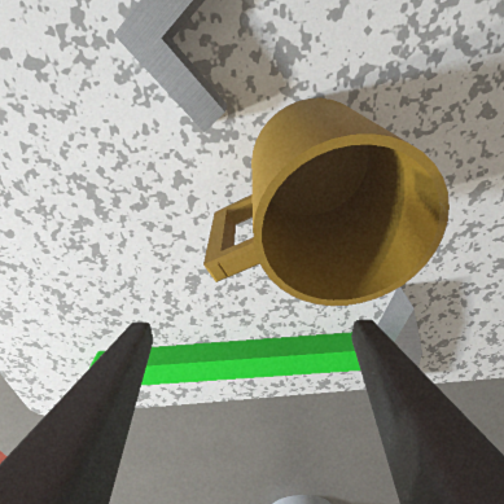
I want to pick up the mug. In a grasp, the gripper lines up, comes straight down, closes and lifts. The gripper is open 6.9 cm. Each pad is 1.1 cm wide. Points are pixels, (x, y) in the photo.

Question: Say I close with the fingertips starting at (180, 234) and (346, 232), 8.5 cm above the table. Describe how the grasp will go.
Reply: It's held firmly, and lifts cleanly.
